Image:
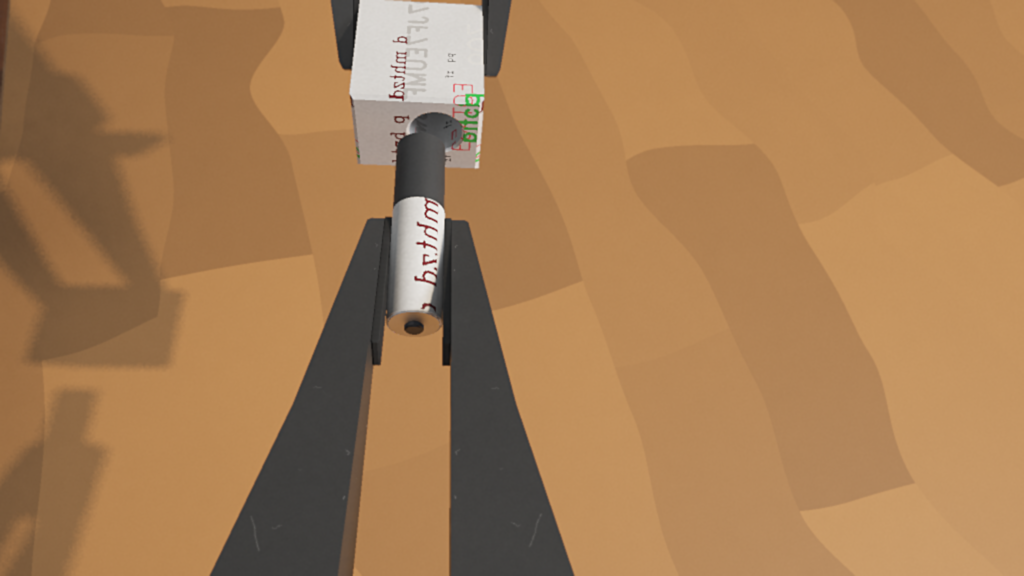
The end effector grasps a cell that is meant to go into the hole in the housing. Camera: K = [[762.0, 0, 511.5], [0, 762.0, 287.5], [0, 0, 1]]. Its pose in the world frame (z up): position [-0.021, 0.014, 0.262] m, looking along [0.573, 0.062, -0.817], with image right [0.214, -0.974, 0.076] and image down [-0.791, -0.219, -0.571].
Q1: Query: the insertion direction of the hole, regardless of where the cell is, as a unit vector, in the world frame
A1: [0.97, 0.25, 0.04]
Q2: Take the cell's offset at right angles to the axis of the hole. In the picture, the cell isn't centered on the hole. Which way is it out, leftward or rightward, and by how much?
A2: Leftward, 3.1 mm
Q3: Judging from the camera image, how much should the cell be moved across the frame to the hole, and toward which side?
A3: 3.1 mm toward the right
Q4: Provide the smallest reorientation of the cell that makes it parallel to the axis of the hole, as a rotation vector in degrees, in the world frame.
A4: [0, 0, 0]
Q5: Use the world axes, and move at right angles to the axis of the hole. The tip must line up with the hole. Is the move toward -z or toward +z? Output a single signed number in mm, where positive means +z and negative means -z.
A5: -5.2
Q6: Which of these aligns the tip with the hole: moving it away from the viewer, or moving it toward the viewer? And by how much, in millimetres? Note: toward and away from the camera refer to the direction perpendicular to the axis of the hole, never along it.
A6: 5.1 mm away
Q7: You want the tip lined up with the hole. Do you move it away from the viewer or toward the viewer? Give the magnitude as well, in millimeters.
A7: 5.1 mm away
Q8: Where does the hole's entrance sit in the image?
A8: (435, 133)
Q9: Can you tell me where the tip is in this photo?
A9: (421, 148)
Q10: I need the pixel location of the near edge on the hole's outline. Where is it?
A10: (436, 114)
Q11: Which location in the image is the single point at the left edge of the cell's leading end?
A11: (397, 146)
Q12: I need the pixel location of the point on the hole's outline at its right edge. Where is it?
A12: (462, 134)
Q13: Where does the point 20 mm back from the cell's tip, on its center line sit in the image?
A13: (418, 221)
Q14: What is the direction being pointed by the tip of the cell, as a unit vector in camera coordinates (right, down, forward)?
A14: [-0.03, -0.84, 0.54]
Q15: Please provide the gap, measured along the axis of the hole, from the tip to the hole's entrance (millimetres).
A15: 9.5
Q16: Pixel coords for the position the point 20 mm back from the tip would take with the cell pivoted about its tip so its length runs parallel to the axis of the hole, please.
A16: (418, 221)
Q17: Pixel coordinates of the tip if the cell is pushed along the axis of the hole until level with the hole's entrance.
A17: (422, 116)
